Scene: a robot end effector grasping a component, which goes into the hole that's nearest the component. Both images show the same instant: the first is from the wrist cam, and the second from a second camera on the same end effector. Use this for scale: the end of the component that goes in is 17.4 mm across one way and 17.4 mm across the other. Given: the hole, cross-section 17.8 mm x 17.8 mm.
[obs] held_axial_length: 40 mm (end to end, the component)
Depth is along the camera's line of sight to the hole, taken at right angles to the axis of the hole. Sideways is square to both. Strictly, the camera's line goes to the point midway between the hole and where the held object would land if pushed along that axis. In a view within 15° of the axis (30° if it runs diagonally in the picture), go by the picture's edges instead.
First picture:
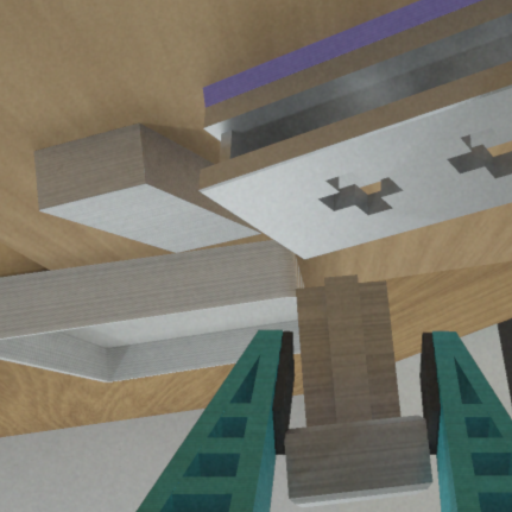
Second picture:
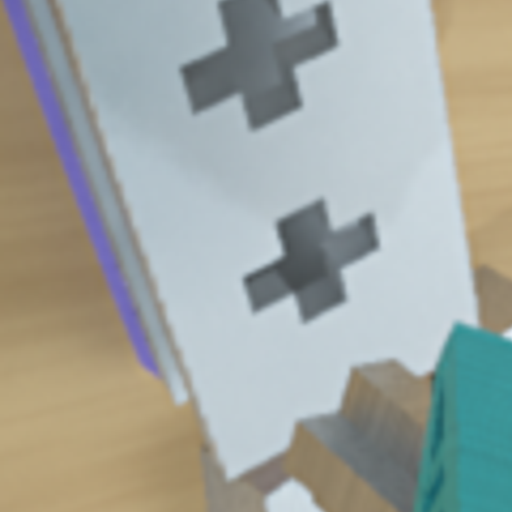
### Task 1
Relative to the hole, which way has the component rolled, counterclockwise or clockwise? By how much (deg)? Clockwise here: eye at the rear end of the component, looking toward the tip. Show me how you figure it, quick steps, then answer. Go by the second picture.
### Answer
Across its tip, its midline runs from (332, 496) to (373, 361)
Matched to the hole, that would run from (365, 479) to (337, 377)
So it's rolled about 31° clockwise
Final answer: 31° clockwise
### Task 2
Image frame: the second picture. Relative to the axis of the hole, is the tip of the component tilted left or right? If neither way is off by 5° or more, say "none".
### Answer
left
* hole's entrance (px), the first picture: (360, 194)
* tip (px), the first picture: (341, 289)
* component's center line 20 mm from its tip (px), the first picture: (350, 390)
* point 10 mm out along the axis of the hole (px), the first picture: (360, 236)
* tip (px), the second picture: (352, 430)
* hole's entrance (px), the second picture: (312, 262)
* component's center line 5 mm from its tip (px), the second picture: (381, 456)
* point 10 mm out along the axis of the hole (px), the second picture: (353, 312)
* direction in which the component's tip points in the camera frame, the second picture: [-0.68, -0.52, 0.52]
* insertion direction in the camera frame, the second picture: [-0.55, -0.60, 0.58]
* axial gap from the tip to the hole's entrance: 25.6 mm
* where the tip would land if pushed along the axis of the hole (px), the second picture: (247, 291)
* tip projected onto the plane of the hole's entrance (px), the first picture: (341, 176)
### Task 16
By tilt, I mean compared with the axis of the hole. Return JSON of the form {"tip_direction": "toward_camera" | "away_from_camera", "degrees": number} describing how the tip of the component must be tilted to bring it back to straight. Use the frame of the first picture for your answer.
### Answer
{"tip_direction": "away_from_camera", "degrees": 8}
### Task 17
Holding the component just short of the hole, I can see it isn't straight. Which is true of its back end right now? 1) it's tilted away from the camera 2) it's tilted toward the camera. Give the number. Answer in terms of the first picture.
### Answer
1
